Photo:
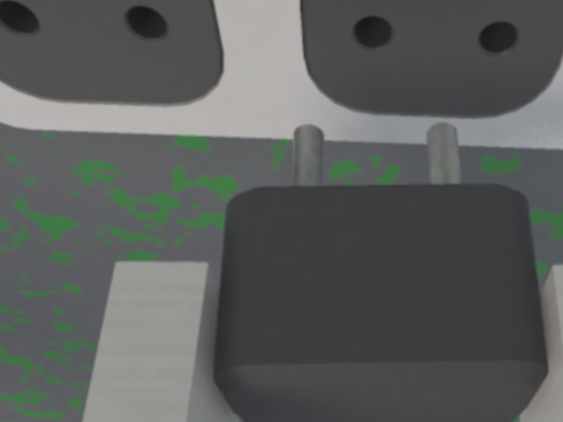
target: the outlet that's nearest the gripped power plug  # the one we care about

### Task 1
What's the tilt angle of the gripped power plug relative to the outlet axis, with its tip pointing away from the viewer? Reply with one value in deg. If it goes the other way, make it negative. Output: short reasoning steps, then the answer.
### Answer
Tip at [375, 131]
30 mm back along its center line: [379, 321]
If it were straight, that would be at [372, 315]
The difference has a component of 6.6 px away from the viewer
At about 3.85 px/mm, that's 6.6 / 3.85 = 1.7 mm
Its rear end leans asin(1.7 / 30) = 3° that way, so its tip points toward the viewer
So: -3
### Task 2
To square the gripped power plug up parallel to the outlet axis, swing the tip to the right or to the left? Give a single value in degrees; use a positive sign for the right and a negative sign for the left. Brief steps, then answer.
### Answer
Tip at [375, 131]
30 mm back along its center line: [379, 321]
If it were straight, that would be at [372, 315]
The difference has a component of 6.6 px to the right
At about 7.96 px/mm, that's 6.6 / 7.96 = 0.8 mm
Its rear end leans asin(0.8 / 30) = 2° that way, so its tip points to the left
So: +2
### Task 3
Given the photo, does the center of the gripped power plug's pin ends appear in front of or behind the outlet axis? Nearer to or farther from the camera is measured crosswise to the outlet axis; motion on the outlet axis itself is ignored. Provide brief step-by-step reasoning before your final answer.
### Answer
Tip at [375, 131], outlet at [435, 36]
Gap along the axis ≈ 17.1 mm
Pushed straight in, it lands at [376, 46]
Its miss has a component of 7.6 px away from the viewer
Scale that way ≈ 5.55 px/mm
Offset = 7.6 / 5.55 = 1.4 mm
So: Behind
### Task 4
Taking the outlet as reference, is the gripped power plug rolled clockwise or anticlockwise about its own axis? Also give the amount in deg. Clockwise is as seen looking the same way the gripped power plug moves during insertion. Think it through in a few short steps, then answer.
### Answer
Across its tip, its midline runs from [294, 132] to [456, 130]
Matched to the outlet, that would run from [293, 130] to [455, 132]
So it's rolled about 2° anticlockwise
So: 2 degrees anticlockwise
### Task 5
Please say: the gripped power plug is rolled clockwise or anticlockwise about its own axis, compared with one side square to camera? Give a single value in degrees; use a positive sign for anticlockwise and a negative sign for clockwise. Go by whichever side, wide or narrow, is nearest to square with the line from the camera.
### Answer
-1
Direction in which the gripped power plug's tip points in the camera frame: [-0.02, -0.93, 0.37]
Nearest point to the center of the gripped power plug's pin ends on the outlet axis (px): [438, 122]
